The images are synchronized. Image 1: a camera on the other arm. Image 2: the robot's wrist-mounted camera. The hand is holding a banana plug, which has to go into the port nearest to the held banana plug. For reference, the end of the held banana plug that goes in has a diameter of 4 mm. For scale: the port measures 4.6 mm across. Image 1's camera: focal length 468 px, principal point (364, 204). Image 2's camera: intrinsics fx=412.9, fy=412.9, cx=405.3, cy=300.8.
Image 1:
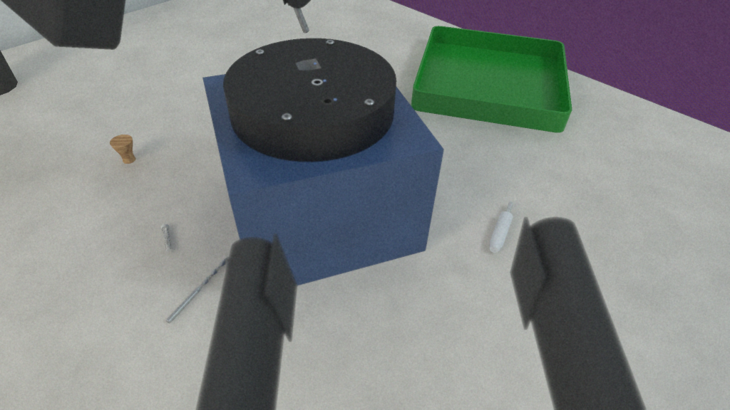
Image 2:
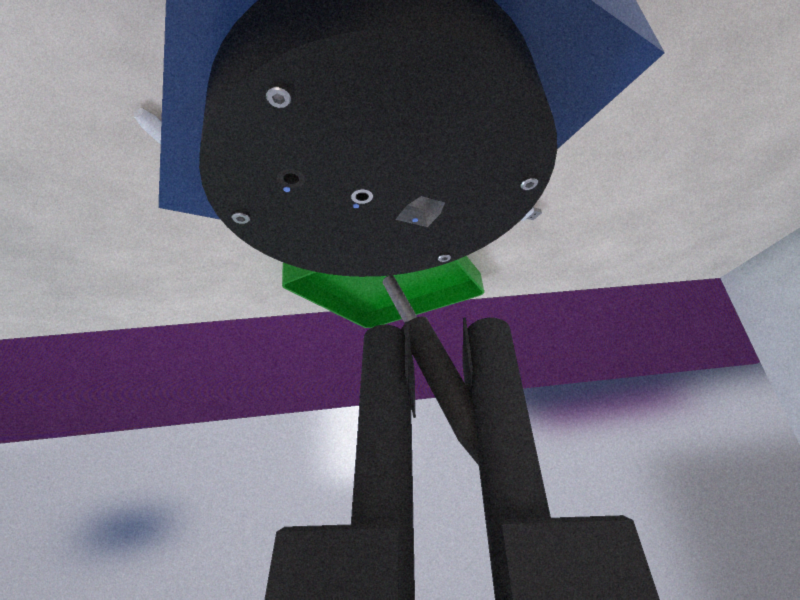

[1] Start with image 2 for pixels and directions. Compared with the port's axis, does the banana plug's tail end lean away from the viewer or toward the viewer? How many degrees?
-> 9 deg toward

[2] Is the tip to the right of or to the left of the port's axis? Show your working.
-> Tip at (387, 278), port at (362, 196)
Gap along the axis ≈ 32.4 mm
Pushed straight in, it lands at (378, 192)
Its miss has a component of 17.0 px to the right
Scale that way ≈ 2.99 px/mm
Offset = 17.0 / 2.99 = 5.7 mm
=> Right

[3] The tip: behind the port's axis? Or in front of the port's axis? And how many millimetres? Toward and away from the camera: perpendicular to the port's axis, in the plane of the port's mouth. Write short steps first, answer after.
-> Image 2: tip at (387, 278), port at (362, 196)
Image 1: tip at (306, 32), port at (317, 82)
Let g be the gap along the axis, d the offset away from image 2's camera, and s the offset to the right in image 2
s ≈ 5.7 mm
In image 2 it looks 24.4 mm out along the axis: 0.78 g + 0.62 d - 0.02 s = 24.4
In image 1 it looks -4.8 mm across the axis (right is positive): 0.74 d - 0.67 s = -4.8
Solving: g = 32.5 mm, d = -1.3 mm
=> 1.3 mm in front

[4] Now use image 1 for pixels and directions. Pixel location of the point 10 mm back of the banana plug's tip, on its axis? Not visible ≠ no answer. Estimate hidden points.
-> (300, 16)

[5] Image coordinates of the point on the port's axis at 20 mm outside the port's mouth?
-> (315, 53)

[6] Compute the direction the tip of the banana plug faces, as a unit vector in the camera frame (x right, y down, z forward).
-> [0.31, 0.74, 0.59]

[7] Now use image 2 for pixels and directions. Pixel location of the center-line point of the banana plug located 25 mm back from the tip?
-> (425, 345)

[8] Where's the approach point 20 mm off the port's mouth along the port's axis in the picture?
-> (366, 247)

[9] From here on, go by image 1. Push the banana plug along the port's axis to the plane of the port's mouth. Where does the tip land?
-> (309, 79)

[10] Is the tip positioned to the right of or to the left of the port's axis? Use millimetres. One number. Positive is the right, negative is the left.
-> -4.8
